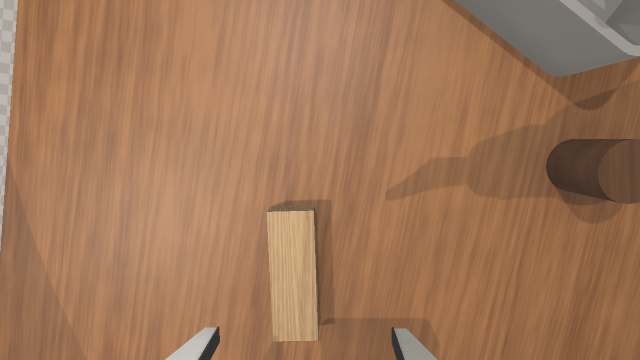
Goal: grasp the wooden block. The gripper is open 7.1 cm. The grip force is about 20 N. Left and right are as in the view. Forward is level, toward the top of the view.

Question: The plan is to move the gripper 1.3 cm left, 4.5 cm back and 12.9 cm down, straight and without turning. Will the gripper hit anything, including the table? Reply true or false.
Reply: false

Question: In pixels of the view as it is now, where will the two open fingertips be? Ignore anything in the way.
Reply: (253, 300) and (344, 300)

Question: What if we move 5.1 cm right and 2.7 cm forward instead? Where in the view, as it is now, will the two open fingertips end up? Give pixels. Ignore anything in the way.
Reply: (342, 272) and (521, 272)

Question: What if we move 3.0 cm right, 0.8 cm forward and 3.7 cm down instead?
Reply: (299, 281) and (438, 281)

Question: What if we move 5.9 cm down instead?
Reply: (250, 278) and (373, 278)

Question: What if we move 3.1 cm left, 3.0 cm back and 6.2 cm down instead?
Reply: (201, 325) and (319, 325)

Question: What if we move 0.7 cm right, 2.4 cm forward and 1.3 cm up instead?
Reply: (225, 292) and (418, 293)

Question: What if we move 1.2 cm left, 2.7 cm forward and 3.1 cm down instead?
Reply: (212, 248) and (357, 248)

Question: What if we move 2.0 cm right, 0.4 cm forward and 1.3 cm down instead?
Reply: (271, 310) and (431, 311)
